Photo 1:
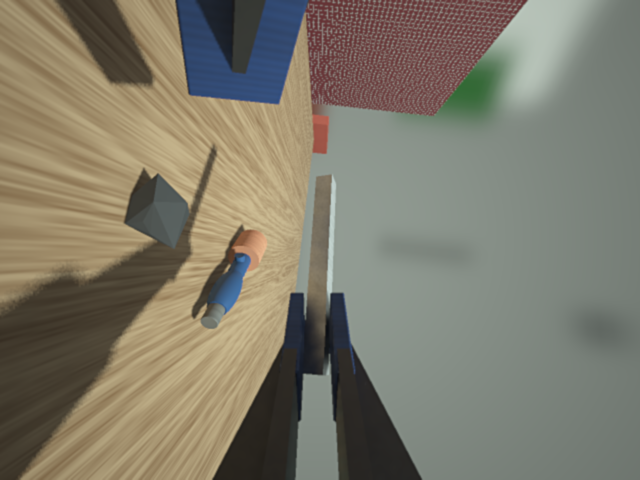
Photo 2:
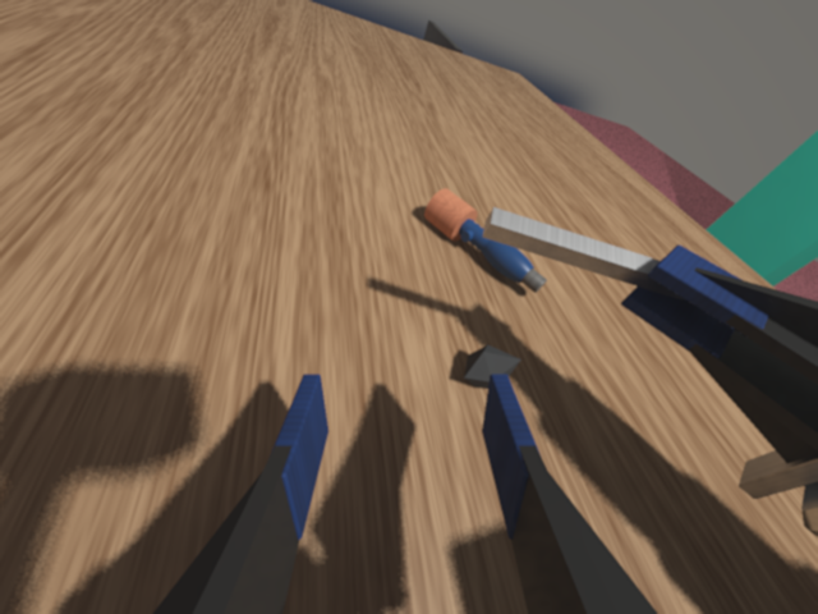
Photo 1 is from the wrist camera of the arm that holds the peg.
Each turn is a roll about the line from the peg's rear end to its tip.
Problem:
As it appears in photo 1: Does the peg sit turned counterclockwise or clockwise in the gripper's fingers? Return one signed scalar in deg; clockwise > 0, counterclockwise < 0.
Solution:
-17
